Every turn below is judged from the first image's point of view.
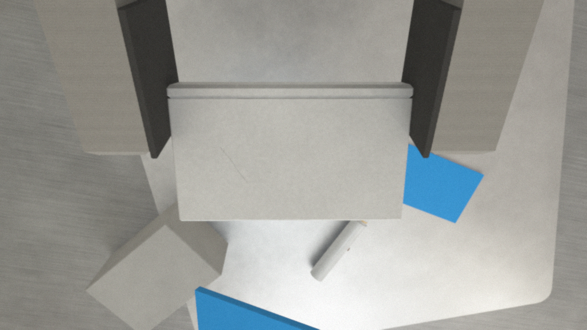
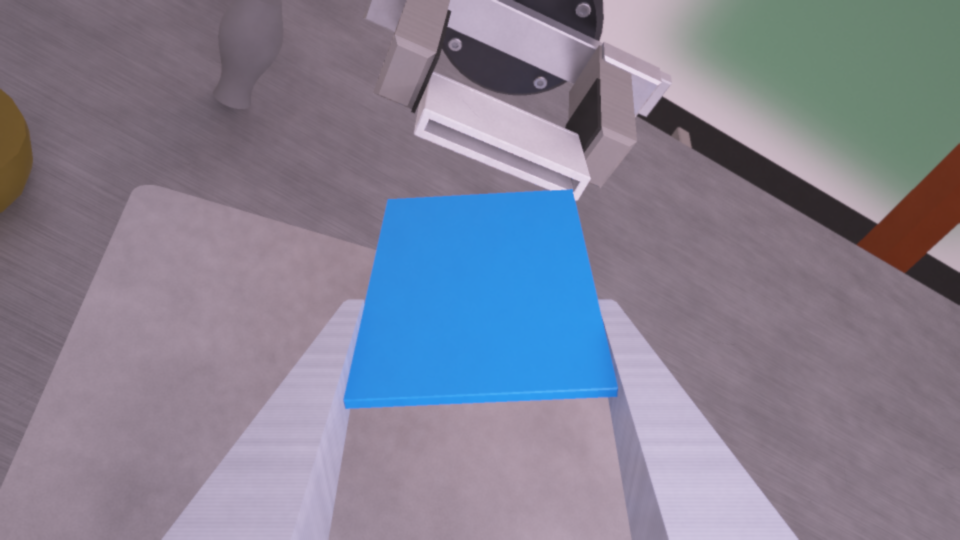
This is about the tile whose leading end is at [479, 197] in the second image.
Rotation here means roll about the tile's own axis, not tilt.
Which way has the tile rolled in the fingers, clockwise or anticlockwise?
Clockwise
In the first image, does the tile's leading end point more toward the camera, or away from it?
Toward
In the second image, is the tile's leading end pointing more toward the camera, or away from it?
Away
